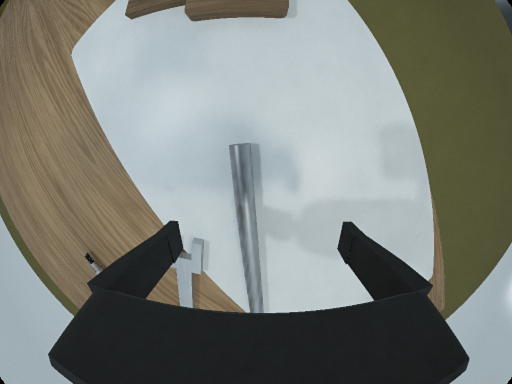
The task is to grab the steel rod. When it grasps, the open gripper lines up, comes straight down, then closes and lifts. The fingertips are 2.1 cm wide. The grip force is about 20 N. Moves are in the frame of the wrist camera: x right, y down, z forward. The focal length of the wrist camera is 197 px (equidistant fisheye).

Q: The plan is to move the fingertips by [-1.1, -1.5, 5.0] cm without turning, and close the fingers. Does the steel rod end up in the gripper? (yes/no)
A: no

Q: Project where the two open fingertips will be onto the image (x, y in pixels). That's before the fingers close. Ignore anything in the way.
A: [189, 206] and [306, 207]

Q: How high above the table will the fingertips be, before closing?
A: 1.6 cm

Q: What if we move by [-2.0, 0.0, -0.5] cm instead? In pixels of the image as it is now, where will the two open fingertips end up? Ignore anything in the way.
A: [151, 234] and [313, 239]

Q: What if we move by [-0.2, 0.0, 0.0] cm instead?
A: [178, 234] and [337, 235]

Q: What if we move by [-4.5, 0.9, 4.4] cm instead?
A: [155, 231] and [268, 236]

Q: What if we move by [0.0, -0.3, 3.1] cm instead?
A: [194, 223] and [324, 224]

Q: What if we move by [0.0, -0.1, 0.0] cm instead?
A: [180, 233] and [340, 234]

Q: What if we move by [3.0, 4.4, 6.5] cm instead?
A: [236, 264] and [337, 262]

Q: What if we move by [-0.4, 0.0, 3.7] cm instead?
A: [192, 225] and [318, 226]
